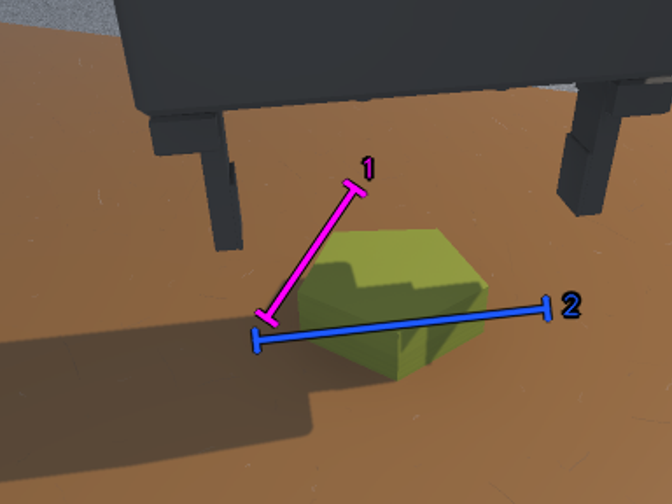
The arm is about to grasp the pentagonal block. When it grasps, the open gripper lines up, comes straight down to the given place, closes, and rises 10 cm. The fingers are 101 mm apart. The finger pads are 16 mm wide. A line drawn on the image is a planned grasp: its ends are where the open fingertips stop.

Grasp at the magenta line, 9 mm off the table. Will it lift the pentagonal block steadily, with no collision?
No.
